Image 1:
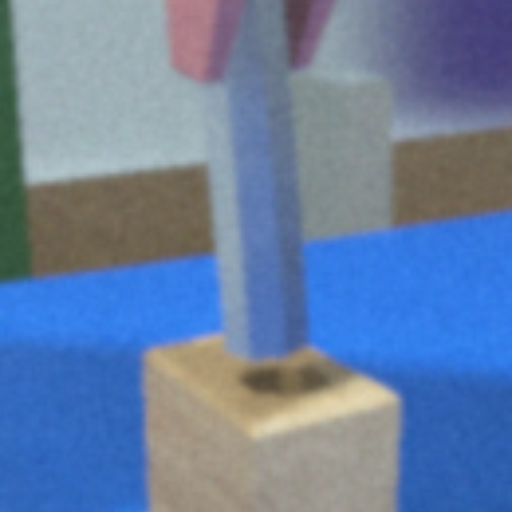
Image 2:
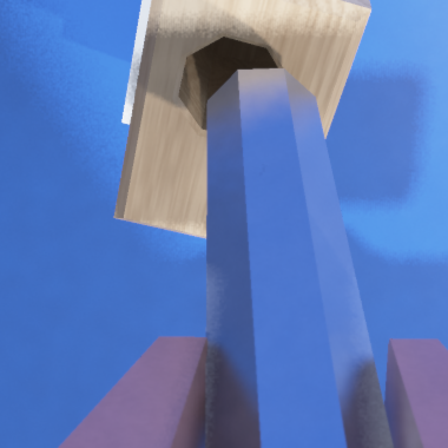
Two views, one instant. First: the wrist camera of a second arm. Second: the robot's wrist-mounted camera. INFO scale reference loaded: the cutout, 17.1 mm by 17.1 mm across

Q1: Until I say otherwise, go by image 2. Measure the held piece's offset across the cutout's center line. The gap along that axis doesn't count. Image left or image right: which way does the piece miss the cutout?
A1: Image right
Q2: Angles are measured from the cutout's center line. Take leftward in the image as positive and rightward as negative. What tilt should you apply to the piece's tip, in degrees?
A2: -4°
